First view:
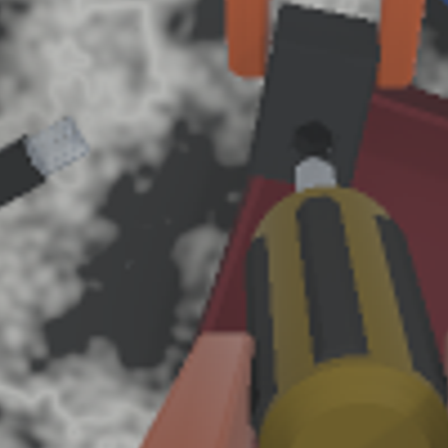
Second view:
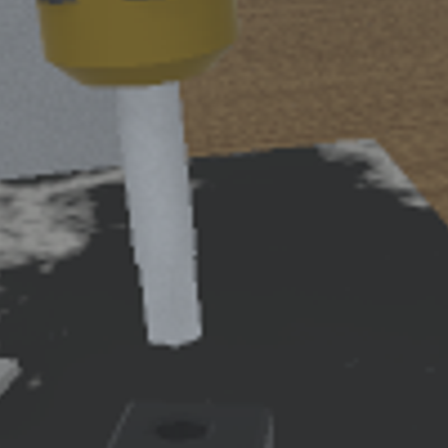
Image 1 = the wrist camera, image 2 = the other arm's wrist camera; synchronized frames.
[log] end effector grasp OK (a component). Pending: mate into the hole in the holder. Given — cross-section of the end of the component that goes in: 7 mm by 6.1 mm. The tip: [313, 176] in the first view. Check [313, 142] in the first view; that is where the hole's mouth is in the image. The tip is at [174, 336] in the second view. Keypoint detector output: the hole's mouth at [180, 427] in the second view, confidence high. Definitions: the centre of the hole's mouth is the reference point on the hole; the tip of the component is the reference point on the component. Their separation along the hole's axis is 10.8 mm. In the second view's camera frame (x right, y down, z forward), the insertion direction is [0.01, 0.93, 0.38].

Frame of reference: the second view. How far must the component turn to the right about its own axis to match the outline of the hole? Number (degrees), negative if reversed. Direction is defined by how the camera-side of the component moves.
-13

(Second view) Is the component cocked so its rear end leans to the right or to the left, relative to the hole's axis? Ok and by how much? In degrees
left, 5 degrees

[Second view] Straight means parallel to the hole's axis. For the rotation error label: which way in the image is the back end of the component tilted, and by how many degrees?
Left, 5°

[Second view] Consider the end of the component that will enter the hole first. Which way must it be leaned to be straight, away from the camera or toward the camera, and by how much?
Toward the camera, 4°

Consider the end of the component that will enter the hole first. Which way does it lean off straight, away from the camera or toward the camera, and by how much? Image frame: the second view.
Away from the camera, 4°

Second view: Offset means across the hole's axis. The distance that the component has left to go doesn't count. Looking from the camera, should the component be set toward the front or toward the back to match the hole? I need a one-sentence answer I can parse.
It should be set toward the front.

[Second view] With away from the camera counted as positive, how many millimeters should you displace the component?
-1.6 mm

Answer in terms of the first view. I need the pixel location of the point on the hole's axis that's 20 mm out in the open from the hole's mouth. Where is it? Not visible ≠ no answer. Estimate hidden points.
[308, 189]

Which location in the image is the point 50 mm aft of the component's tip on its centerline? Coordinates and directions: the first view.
[333, 301]

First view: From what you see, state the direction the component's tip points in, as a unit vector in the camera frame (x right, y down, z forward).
[-0.08, -0.33, 0.94]

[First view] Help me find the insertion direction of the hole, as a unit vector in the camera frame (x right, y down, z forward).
[0.01, -0.39, 0.92]

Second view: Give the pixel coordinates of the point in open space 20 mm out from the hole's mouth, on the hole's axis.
[178, 264]

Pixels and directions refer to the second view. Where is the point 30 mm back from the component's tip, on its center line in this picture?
[146, 85]

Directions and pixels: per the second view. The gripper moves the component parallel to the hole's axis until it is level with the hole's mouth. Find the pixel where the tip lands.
[176, 422]

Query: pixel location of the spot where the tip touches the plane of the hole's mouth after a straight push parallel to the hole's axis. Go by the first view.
[316, 151]
